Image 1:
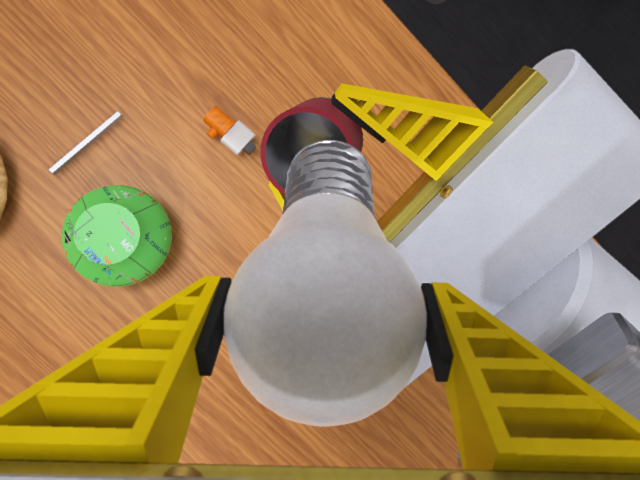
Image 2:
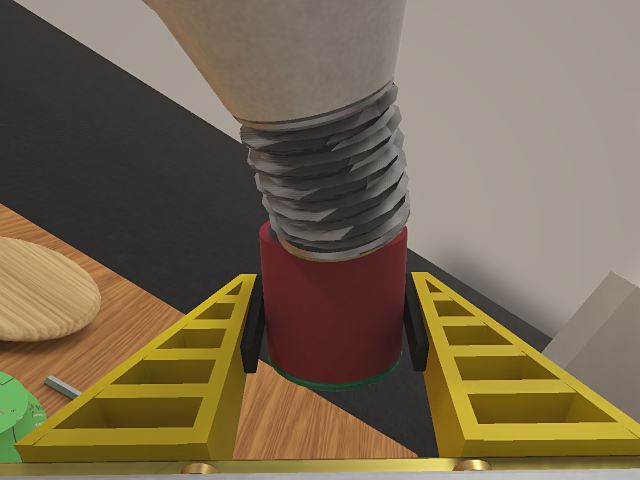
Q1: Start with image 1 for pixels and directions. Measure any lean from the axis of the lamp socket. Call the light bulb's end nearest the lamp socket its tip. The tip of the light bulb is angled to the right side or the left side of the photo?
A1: It is angled to the left side.
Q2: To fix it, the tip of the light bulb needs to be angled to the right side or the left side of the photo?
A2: It needs to be angled to the right side.
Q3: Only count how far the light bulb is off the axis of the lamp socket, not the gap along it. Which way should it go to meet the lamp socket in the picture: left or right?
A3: Left
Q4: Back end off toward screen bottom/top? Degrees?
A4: Toward screen bottom, 20.6°
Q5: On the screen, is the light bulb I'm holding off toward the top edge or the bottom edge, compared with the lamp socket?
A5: bottom
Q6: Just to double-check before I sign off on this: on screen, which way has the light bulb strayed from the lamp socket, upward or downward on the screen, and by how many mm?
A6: Downward, 4.1 mm
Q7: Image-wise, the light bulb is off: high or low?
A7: Low
